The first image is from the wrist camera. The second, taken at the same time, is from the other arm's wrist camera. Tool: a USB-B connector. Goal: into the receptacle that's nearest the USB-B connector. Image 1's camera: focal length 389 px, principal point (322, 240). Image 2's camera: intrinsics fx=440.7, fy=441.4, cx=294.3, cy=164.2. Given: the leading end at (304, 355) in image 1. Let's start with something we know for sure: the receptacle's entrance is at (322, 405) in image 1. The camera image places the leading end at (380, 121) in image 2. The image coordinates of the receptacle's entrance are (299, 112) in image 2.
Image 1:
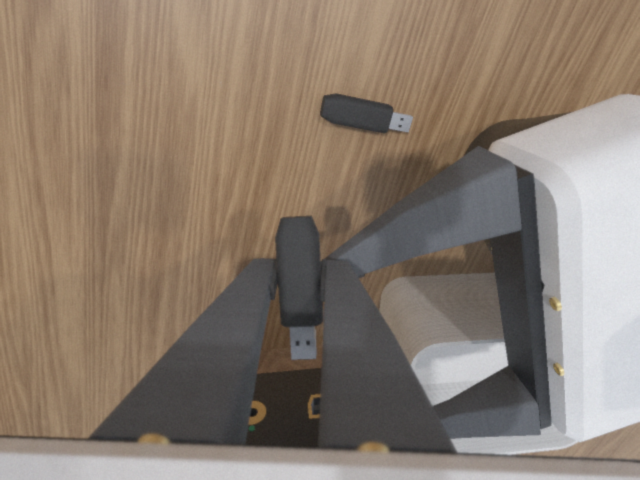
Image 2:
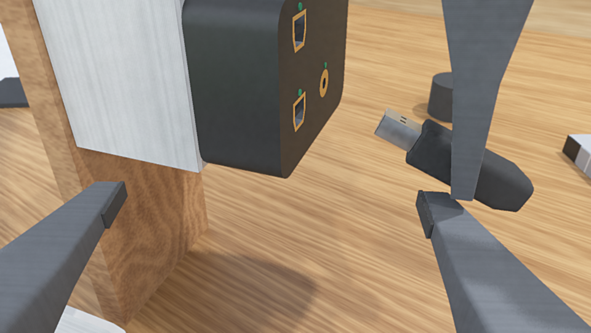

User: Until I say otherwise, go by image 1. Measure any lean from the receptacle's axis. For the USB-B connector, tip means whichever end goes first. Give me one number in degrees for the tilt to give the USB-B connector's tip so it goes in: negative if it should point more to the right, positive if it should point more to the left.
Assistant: +3°
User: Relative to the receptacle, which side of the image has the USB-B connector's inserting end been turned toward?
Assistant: Right
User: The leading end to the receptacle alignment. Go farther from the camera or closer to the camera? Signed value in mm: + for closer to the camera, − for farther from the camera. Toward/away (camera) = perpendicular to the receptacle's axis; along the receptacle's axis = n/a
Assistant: 1.0
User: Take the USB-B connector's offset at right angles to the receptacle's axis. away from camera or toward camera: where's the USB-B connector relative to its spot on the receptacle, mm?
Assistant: away from camera, 1.0 mm
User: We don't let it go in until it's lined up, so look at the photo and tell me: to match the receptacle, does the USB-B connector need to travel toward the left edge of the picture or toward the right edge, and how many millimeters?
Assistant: Toward the right edge, 6.1 mm
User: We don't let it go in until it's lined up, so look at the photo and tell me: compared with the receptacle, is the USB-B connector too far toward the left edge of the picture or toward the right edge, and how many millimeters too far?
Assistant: Toward the left edge, 6.1 mm
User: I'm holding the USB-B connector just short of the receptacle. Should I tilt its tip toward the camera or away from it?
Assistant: Away from the camera.
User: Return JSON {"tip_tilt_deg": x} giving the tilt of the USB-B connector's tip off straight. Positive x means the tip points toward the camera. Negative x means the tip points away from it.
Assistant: {"tip_tilt_deg": 21}
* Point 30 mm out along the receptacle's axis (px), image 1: (322, 343)
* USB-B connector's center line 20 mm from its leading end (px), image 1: (301, 297)
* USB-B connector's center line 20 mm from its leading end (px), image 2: (440, 152)
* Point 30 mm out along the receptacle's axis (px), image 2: (397, 128)
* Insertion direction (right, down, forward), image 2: [-0.94, -0.18, 0.30]
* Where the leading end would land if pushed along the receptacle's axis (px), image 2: (305, 109)
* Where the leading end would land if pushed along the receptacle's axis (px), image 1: (305, 403)
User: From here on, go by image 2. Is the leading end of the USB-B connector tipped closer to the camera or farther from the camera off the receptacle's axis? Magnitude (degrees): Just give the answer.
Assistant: 10° closer
